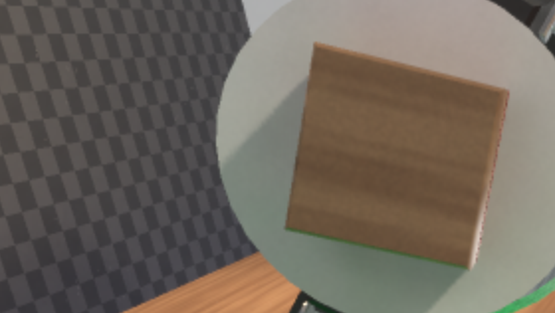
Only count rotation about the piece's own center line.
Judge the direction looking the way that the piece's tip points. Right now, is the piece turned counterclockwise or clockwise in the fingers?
clockwise
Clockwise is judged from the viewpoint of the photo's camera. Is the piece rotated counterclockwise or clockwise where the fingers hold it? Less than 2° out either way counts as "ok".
counterclockwise
